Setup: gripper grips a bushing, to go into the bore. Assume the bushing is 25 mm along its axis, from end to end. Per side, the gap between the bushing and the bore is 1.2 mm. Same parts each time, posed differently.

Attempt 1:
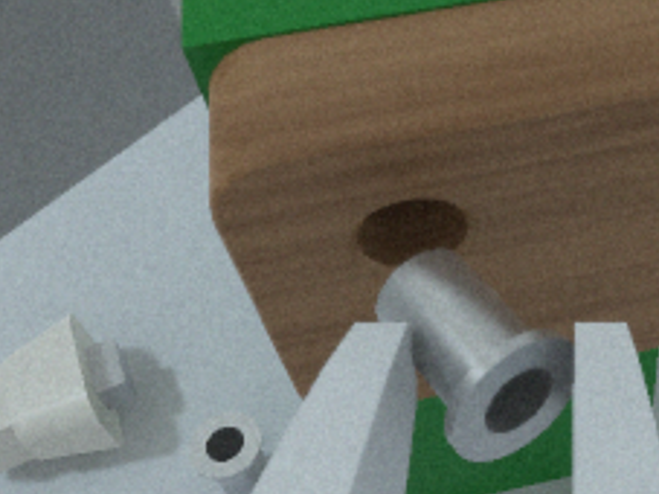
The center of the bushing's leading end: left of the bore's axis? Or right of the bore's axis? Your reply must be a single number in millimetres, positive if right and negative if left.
-0.1
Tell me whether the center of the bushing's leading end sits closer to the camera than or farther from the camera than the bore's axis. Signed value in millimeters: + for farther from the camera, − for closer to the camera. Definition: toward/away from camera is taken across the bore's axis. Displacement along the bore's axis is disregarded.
-3.4
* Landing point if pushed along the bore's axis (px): [412, 228]
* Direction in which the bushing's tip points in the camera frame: [-0.60, -0.52, 0.60]

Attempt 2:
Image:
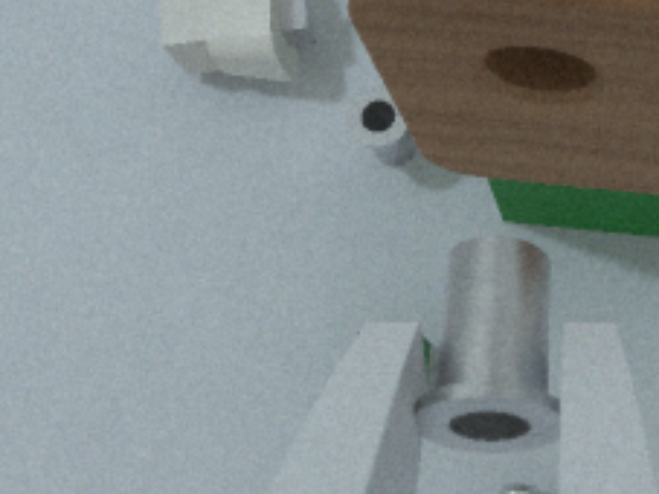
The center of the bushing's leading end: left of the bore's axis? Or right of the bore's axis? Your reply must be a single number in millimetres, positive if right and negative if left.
-2.3
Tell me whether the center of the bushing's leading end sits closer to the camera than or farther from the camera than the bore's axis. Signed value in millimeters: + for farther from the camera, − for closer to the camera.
-0.6
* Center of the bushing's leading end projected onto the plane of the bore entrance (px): [525, 73]
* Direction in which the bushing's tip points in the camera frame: [0.00, -0.83, 0.55]

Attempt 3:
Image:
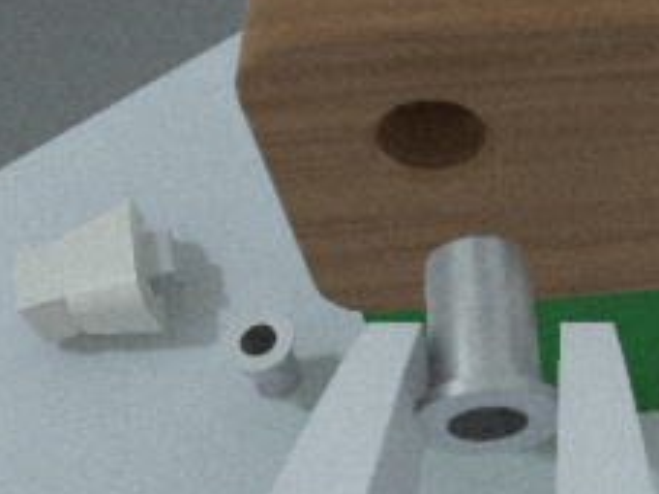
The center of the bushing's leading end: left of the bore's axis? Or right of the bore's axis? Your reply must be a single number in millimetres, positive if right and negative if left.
6.6
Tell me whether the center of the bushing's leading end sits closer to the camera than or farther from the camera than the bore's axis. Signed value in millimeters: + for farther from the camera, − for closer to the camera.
0.3
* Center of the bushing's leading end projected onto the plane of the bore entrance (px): [472, 143]
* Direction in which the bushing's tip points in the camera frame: [-0.11, -0.80, 0.59]

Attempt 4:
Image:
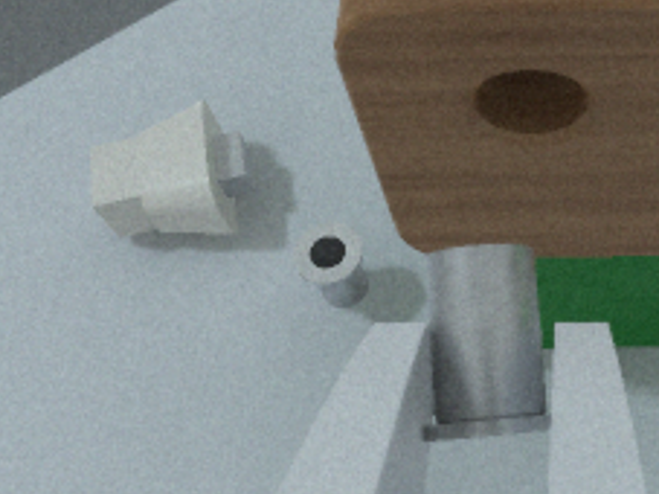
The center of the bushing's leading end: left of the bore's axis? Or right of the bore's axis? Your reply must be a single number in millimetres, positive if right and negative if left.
-7.2
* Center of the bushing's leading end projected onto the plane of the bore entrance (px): [484, 110]
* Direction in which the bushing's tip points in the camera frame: [-0.09, -0.97, 0.21]
